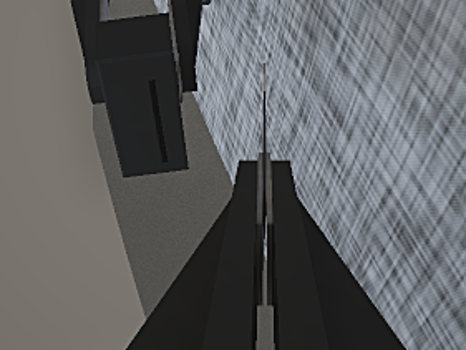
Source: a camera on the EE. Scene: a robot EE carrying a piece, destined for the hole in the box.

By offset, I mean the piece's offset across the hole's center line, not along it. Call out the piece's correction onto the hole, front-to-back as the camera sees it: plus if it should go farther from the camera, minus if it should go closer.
+1.0 mm

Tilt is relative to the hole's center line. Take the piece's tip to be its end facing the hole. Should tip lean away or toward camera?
toward

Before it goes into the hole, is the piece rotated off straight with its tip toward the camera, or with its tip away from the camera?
It's rotated with its tip away from the camera.

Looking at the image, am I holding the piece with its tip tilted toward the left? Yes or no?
No

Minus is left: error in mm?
27.3 mm
